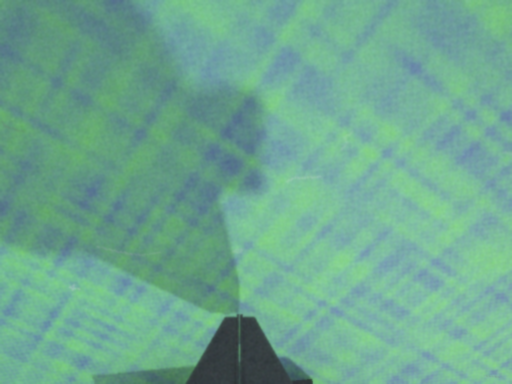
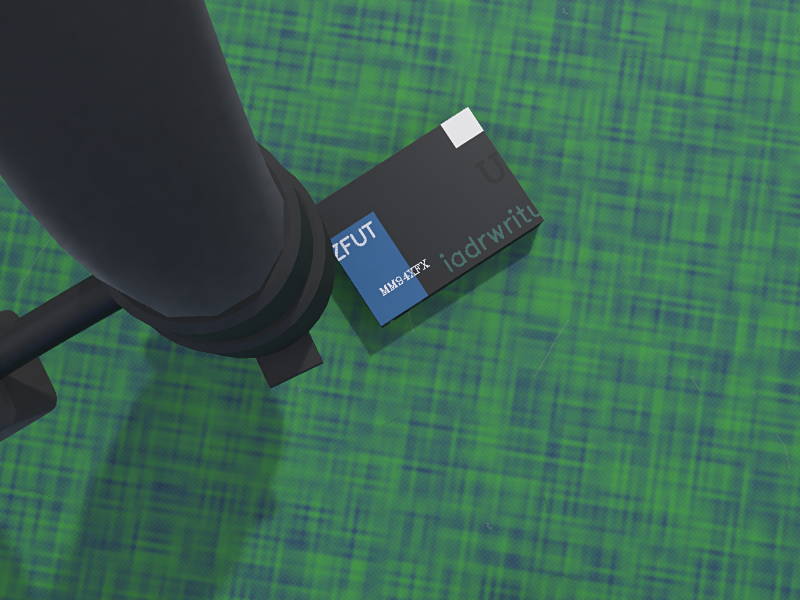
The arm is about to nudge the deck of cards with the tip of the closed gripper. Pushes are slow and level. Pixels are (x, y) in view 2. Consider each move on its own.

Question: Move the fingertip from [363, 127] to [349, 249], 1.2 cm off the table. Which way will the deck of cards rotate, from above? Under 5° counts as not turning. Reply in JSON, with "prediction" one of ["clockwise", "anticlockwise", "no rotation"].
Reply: {"prediction": "anticlockwise"}

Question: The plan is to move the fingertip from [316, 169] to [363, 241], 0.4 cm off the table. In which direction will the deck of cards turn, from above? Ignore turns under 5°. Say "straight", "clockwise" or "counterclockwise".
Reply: counterclockwise

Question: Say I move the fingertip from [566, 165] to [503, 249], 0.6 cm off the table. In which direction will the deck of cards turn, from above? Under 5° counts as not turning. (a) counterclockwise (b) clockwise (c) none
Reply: b

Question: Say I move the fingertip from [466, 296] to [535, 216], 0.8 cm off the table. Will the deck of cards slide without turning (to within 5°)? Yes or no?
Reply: No

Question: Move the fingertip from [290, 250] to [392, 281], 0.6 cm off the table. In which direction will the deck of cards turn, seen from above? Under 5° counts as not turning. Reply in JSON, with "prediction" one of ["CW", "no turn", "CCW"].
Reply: {"prediction": "CCW"}

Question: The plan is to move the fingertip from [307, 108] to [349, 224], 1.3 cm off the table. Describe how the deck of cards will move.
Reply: It slides, and turns counterclockwise by about 20° (seen from above).

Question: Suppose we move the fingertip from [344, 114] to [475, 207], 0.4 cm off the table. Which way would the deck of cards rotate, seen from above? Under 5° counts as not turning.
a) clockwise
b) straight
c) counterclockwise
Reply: a

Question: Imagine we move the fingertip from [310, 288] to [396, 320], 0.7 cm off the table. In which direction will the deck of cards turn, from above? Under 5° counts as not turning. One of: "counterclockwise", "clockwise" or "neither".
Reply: counterclockwise
